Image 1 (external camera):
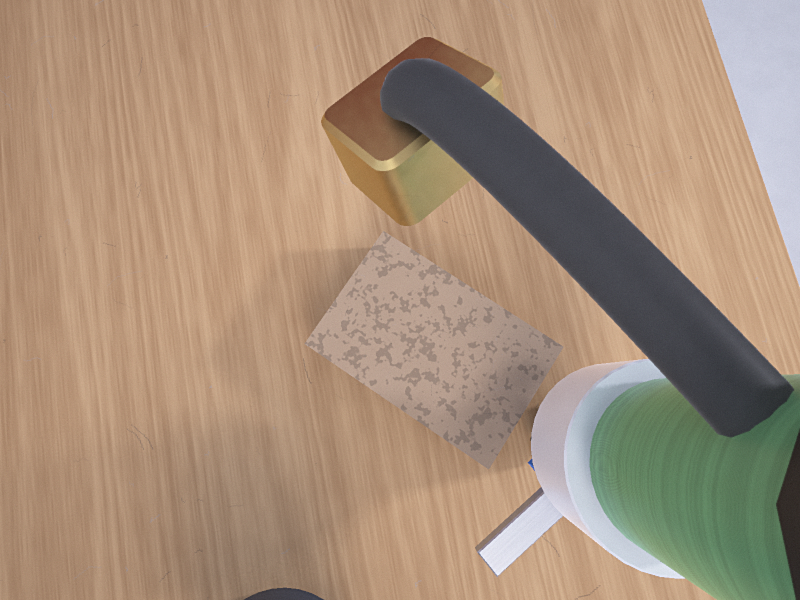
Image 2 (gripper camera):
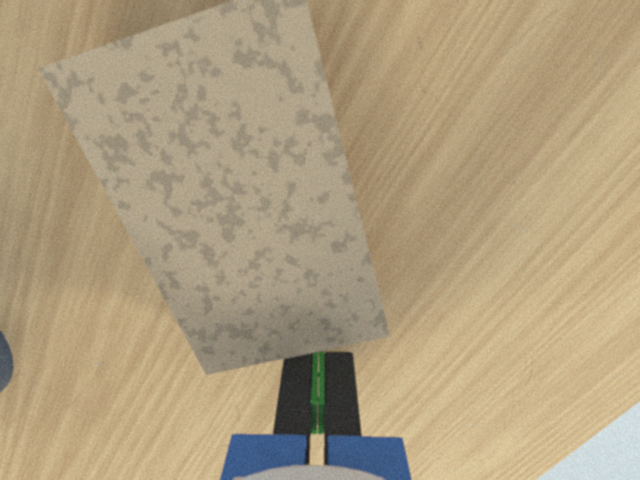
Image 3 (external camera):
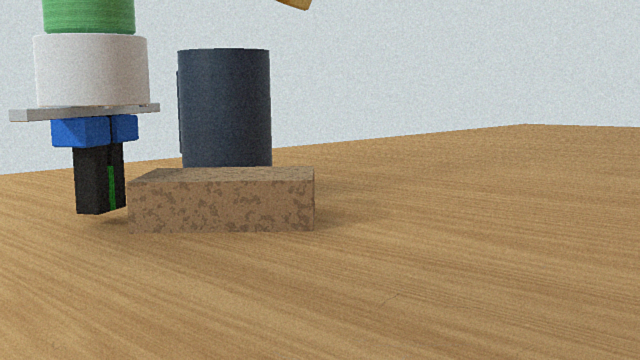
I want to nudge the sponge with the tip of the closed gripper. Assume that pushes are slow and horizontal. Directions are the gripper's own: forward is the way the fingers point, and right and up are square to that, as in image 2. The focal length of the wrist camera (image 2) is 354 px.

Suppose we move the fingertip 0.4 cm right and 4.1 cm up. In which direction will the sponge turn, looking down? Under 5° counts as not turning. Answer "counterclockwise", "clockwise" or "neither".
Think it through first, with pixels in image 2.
The push goes from (318, 365) to (330, 276).
In image 2, it goes mostly up.
The center of mass is at (251, 207). Projected to the push's height, it's at (255, 200).
The push's line passes right of the center of mass.
Pushing up, right of the center of mass, turns it counterclockwise.
Answer: counterclockwise
